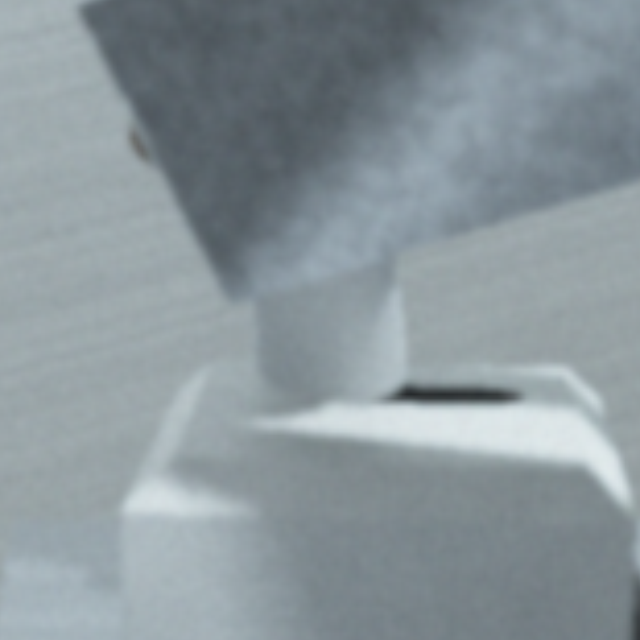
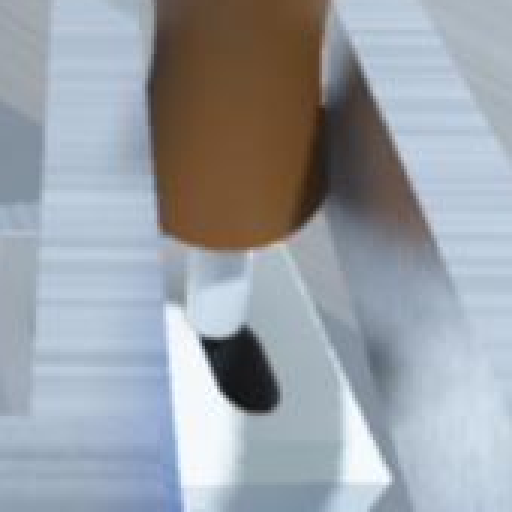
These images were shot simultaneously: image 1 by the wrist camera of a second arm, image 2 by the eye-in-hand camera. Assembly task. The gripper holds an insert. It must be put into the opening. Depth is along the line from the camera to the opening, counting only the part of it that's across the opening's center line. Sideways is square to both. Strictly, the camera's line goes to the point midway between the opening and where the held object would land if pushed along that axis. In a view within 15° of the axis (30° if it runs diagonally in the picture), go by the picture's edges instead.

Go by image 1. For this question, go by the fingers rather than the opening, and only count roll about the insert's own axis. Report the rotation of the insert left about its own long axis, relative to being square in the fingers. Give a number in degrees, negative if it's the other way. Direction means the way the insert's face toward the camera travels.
10
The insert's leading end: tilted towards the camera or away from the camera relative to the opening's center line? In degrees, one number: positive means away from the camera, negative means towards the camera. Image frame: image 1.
19
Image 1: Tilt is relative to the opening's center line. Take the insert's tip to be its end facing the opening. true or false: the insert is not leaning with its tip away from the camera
false
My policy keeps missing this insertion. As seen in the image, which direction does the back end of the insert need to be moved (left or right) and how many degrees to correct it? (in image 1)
Right, 6 degrees
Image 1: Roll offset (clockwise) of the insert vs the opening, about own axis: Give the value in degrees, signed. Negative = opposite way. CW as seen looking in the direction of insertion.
27
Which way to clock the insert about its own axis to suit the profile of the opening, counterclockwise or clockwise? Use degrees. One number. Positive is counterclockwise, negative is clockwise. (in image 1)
27
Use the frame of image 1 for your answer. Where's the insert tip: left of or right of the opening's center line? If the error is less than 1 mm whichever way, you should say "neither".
left
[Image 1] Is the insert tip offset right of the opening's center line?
no
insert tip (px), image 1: (331,376)
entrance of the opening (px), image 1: (434,395)
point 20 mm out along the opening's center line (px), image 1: (446,57)
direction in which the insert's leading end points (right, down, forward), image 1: [0.13, 0.80, 0.58]
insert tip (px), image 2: (217,300)
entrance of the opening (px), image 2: (238,363)
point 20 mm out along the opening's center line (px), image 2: (338,209)
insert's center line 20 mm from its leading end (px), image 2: (230,131)
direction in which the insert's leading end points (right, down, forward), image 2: [0.00, 0.76, 0.65]
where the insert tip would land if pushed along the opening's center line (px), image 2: (212,308)
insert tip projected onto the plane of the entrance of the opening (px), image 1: (331,394)
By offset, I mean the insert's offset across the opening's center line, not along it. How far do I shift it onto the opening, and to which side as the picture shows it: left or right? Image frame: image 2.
4 mm to the right
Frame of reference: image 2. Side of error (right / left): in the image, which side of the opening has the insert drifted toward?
Left
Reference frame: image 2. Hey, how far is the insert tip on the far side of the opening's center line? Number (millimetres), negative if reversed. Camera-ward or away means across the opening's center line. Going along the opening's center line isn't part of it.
4
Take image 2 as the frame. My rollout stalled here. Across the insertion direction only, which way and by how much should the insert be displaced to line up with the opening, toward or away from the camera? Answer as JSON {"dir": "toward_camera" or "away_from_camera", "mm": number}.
{"dir": "toward_camera", "mm": 4}
